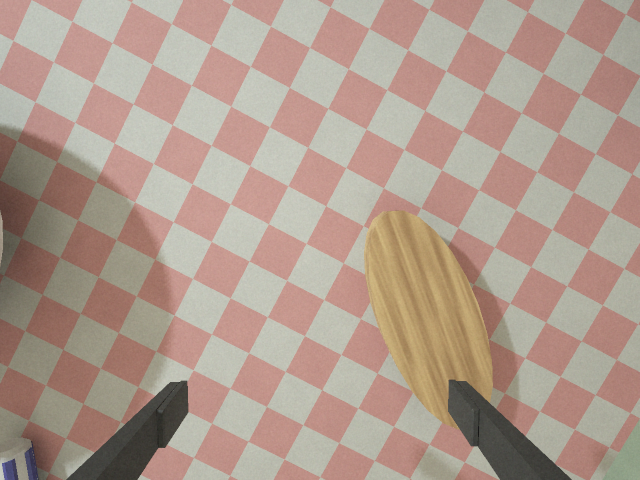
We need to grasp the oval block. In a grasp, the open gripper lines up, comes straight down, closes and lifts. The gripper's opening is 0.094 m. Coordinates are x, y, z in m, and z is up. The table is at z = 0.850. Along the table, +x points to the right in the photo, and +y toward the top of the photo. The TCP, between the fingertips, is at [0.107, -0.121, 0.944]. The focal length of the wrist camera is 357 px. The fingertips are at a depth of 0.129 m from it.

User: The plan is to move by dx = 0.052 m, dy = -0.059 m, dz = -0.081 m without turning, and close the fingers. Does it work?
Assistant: No.

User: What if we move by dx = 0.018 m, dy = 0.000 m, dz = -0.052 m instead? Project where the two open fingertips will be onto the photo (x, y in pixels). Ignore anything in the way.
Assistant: [261, 343] and [446, 343]

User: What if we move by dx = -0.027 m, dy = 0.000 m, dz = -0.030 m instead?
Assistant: [153, 361] and [363, 360]
